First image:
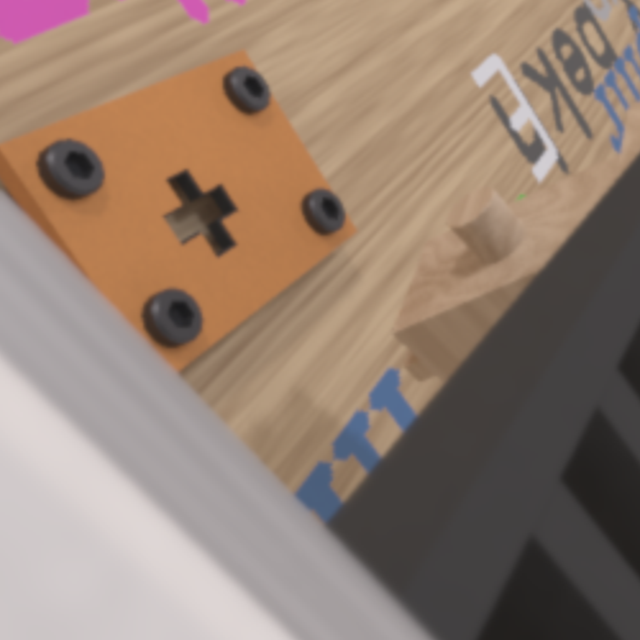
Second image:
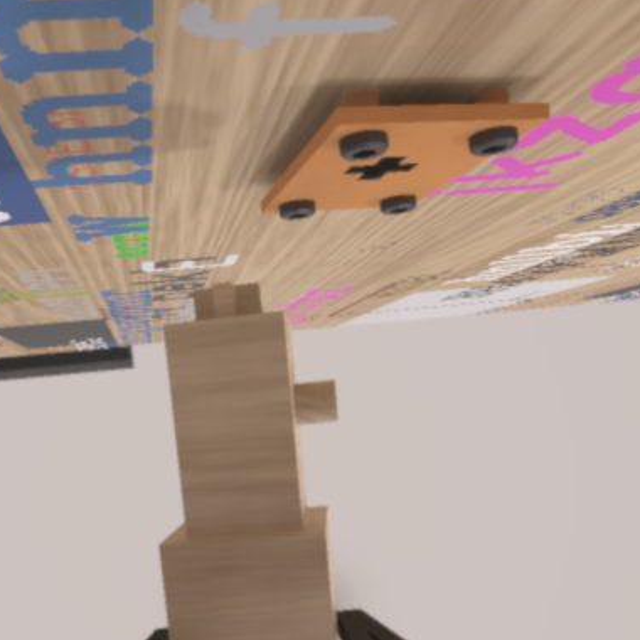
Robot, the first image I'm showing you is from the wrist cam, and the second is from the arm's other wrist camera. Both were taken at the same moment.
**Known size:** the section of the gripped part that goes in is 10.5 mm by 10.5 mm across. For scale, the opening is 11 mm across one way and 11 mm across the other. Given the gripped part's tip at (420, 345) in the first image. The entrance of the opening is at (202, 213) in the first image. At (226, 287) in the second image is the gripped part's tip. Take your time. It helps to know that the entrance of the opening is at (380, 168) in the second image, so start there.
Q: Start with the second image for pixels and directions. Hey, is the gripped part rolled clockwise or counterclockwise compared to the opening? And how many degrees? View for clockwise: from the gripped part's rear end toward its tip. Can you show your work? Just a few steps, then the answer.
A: Across its tip, its midline runs from (195, 291) to (258, 283)
Matched to the opening, that would run from (195, 289) to (257, 285)
So it's rolled about 19° counterclockwise
Answer: 19° counterclockwise
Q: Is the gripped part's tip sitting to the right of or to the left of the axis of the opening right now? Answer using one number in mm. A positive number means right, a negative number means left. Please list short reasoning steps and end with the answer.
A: Tip at (226, 287), opening at (380, 168)
Gap along the axis ≈ 16.9 mm
Pushed straight in, it lands at (215, 175)
Its miss has a component of 165.0 px left
Scale that way ≈ 6.39 px/mm
Offset = 165.0 / 6.39 = 25.8 mm
Answer: -25.8
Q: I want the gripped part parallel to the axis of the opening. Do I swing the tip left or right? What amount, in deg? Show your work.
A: Tip at (226, 287)
50 mm back along its center line: (257, 595)
If it were straight, that would be at (257, 595)
The difference has a component of 0.0 px left
At about 6.0 px/mm, that's 0.0 / 6.0 = 0.0 mm
Its rear end leans asin(0.0 / 50) = 0° that way
Answer: 0°
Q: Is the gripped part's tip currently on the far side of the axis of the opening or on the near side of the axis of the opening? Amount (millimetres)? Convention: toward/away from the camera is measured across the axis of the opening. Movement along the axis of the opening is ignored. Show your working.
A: The second image: tip at (226, 287), opening at (380, 168)
The first image: tip at (420, 345), opening at (202, 213)
Let g be the gap along the axis, d the offset away from the second image's camera, and s the offset to the right in the second image
s ≈ -25.8 mm
In the second image it looks 13.4 mm out along the axis: 0.97 g + 0.26 d + 0.03 s = 13.4
In the first image it looks 13.7 mm out along the axis: 0.76 g + 0.61 d - 0.24 s = 13.7
Solving: g = 17.0 mm, d = -8.9 mm
Answer: 8.9 mm to the near side
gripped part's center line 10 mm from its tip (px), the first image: (484, 318)
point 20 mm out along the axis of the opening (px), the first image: (327, 152)
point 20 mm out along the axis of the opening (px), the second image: (389, 295)
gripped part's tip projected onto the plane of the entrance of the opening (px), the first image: (316, 389)
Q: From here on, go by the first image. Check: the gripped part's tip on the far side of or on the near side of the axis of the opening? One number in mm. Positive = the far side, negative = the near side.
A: 4.3
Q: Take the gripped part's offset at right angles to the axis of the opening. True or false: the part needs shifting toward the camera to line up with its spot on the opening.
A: True
